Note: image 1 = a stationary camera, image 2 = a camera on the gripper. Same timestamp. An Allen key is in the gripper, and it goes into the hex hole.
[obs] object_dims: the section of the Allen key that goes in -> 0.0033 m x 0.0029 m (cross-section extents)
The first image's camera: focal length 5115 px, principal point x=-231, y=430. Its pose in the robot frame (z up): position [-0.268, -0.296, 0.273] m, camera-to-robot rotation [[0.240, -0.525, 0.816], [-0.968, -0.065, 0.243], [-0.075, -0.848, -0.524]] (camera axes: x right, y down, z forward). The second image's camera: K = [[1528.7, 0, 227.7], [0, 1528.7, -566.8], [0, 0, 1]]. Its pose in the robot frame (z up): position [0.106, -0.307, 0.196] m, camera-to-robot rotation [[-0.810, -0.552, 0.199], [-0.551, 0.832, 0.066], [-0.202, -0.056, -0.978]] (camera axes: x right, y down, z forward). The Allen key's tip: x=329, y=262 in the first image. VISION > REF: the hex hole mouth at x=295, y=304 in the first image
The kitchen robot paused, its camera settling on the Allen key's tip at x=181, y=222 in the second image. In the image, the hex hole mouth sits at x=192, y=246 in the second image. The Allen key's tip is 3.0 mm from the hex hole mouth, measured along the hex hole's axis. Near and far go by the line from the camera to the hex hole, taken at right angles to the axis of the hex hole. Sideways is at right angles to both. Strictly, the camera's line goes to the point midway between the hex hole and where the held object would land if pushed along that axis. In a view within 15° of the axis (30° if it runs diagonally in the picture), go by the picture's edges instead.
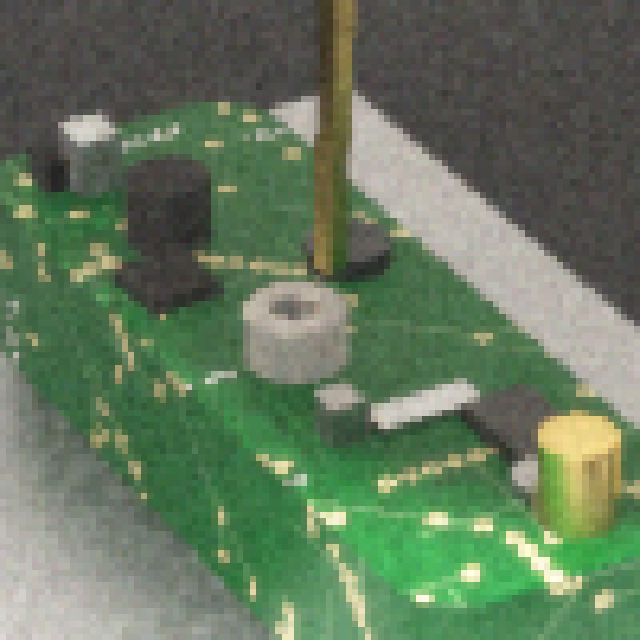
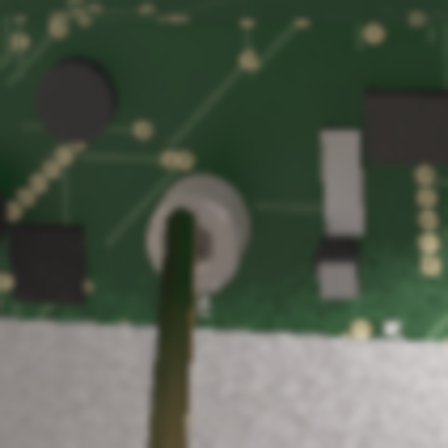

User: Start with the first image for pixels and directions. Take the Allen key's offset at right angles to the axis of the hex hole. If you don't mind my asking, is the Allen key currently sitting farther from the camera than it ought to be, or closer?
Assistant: farther
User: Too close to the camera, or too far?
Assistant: Too far.
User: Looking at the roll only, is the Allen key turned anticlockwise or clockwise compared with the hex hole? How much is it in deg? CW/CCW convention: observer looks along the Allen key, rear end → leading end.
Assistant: Can't tell exactly from this view: probably between 21 degrees clockwise and 7 degrees anticlockwise. A closer look or another angle would help.
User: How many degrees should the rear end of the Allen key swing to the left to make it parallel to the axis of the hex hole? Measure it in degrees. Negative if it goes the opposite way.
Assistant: 2
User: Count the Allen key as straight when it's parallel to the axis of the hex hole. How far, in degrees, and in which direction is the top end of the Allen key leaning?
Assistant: 2° to the right
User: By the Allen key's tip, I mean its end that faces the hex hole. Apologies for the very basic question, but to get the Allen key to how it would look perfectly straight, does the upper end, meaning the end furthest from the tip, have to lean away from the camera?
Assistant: Yes
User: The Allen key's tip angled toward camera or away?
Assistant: away
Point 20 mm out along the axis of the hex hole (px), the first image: x=289, y=92
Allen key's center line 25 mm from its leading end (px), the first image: x=335, y=29
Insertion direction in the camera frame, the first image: [0.07, 0.85, 0.52]
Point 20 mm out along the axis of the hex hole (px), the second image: x=135, y=364
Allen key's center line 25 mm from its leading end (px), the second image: x=171, y=398
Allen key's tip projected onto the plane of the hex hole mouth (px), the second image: x=189, y=207
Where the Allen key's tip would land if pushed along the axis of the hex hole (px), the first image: x=330, y=293
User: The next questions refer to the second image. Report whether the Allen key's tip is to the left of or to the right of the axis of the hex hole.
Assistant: Left
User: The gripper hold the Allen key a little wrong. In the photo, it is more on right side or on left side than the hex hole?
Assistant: Left side
